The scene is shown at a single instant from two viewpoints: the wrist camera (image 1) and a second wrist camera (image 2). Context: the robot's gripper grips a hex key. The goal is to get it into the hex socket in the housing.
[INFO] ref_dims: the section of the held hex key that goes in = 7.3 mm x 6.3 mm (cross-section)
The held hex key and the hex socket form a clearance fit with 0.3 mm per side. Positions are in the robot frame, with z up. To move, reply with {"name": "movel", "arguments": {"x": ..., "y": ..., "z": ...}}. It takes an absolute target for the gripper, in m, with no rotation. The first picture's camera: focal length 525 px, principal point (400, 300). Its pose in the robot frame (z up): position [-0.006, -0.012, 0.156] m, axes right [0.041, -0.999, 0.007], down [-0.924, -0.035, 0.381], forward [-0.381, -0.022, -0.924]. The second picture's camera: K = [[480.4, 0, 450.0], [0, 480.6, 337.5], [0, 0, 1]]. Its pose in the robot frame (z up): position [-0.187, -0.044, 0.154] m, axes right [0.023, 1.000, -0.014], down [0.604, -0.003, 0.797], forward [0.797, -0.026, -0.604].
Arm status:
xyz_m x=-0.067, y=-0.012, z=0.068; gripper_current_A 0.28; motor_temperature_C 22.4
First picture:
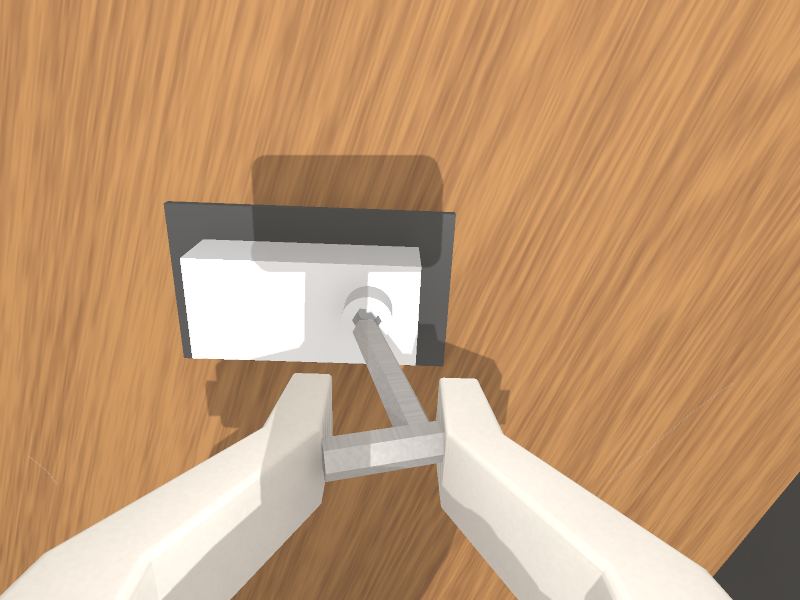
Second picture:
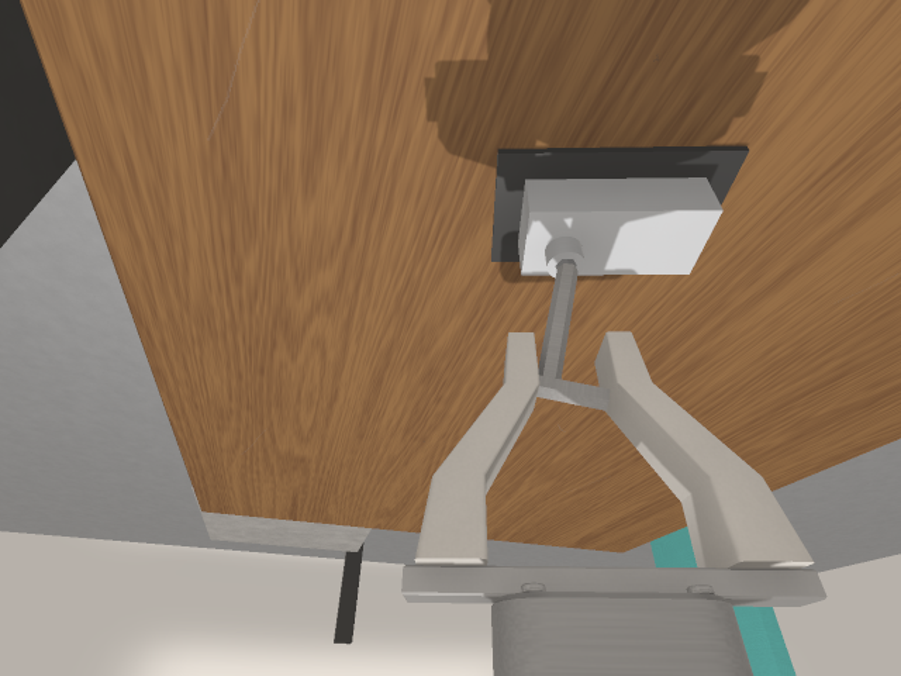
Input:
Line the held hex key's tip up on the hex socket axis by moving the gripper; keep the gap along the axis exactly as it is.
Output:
{"name": "movel", "arguments": {"x": -0.066, "y": -0.012, "z": 0.068}}

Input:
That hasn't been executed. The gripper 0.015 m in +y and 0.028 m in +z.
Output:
{"name": "movel", "arguments": {"x": -0.067, "y": 0.003, "z": 0.096}}
